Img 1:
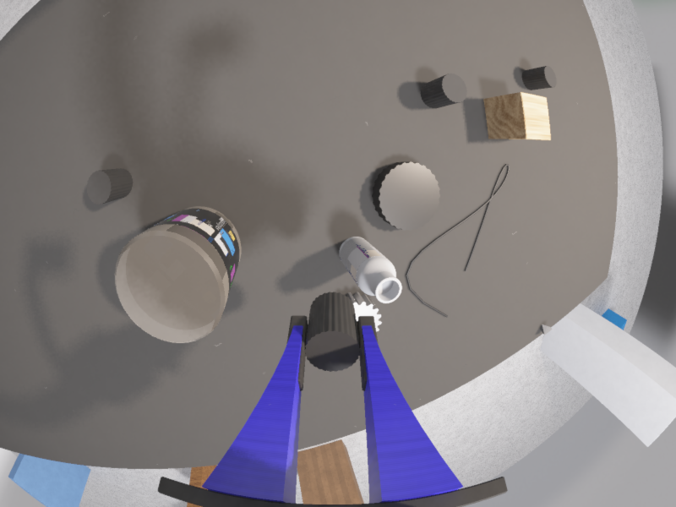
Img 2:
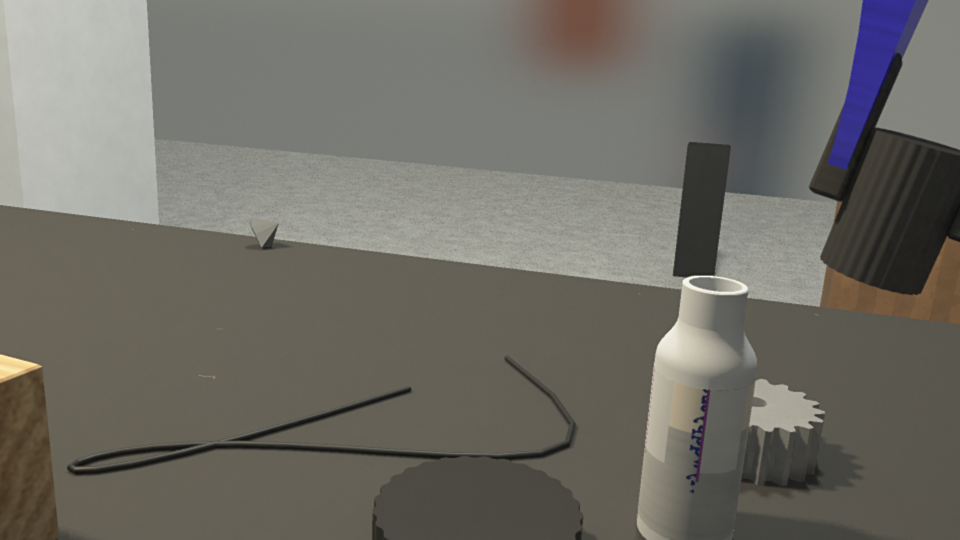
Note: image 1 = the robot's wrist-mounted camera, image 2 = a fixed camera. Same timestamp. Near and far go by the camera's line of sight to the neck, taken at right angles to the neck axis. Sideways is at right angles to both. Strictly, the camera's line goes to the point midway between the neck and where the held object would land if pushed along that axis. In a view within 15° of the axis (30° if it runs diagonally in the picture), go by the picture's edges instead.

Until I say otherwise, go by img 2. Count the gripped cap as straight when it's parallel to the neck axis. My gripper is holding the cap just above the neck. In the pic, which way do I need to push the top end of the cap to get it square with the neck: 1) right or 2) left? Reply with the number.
2
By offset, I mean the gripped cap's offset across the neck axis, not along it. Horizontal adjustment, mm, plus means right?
-34 mm
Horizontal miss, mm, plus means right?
34 mm
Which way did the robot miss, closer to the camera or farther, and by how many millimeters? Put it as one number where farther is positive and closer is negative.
-3 mm
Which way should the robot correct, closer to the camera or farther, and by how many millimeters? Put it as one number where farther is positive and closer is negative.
+3 mm
